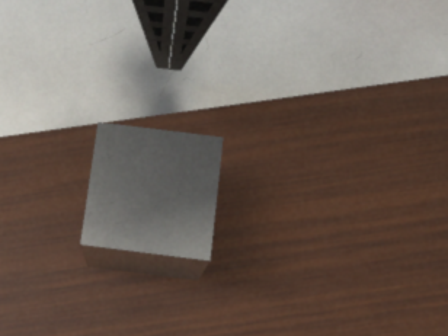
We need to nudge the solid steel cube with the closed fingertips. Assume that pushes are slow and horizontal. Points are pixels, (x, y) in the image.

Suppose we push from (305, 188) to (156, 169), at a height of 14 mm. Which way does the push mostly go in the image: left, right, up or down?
left

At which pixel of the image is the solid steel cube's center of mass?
(151, 206)

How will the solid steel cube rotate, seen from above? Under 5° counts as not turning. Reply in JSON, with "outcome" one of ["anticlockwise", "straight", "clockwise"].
{"outcome": "anticlockwise"}
